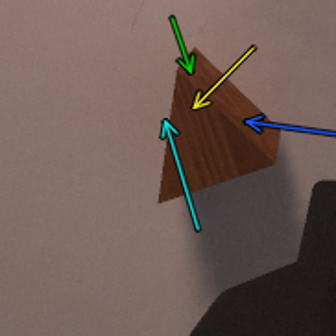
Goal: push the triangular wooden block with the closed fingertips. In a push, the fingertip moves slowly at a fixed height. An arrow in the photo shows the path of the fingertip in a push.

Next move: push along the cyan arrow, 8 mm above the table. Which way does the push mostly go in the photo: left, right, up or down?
up

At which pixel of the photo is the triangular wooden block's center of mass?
(211, 128)

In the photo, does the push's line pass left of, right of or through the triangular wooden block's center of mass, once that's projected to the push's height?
Left of it

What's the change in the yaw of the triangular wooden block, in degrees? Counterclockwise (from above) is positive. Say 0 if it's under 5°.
-42
